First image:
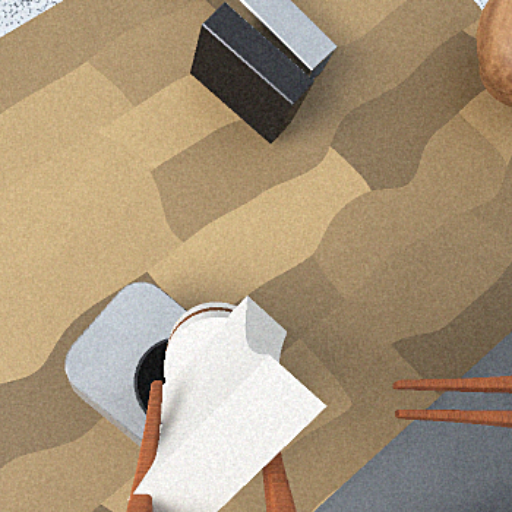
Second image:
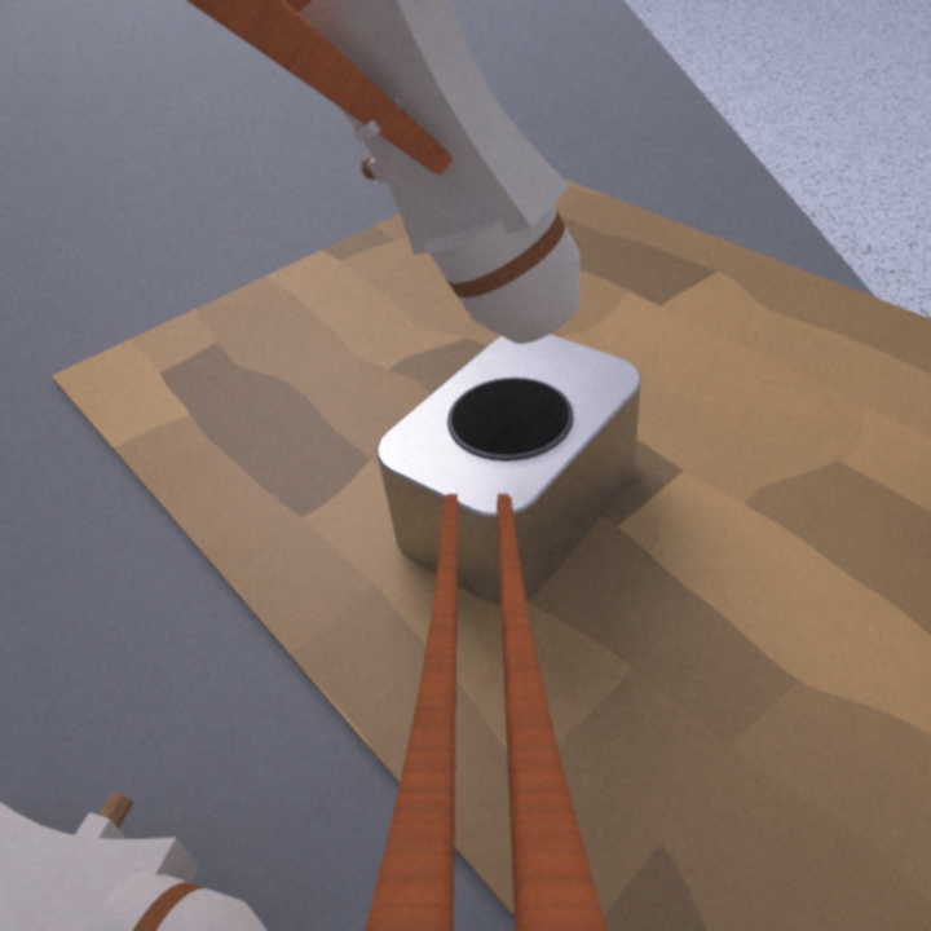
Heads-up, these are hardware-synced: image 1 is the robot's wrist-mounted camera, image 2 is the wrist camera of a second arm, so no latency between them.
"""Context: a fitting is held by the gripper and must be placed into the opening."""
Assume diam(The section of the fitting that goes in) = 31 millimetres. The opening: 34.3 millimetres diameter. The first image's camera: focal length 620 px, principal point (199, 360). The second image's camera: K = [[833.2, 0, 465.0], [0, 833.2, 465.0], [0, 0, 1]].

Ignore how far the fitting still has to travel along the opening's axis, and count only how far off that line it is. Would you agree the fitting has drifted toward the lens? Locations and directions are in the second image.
Yes
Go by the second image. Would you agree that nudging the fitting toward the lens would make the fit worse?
Yes
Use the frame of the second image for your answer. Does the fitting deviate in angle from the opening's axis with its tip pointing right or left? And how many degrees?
26.3 degrees right
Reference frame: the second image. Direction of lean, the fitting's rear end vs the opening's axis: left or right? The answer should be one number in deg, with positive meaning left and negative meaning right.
+26.3
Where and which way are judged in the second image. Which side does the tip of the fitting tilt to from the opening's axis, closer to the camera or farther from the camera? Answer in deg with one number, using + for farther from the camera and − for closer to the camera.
-7.8
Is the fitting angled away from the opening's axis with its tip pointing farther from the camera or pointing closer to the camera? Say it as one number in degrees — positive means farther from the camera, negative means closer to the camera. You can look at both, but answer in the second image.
-7.8
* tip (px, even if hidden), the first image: (214, 340)
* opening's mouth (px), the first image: (181, 382)
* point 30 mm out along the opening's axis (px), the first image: (192, 372)
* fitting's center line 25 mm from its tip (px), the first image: (216, 362)
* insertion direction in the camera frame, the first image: [-0.16, 0.15, 0.98]
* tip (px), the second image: (544, 318)
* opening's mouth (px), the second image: (509, 415)
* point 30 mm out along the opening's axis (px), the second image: (503, 328)
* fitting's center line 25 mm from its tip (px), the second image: (494, 235)
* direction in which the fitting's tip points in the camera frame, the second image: [0.52, 0.71, 0.48]
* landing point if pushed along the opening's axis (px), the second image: (547, 427)
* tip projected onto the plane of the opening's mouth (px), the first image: (198, 356)
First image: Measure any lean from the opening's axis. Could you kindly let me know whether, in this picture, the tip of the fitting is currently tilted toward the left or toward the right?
The tip is tilted toward the right.
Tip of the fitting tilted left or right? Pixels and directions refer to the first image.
Right
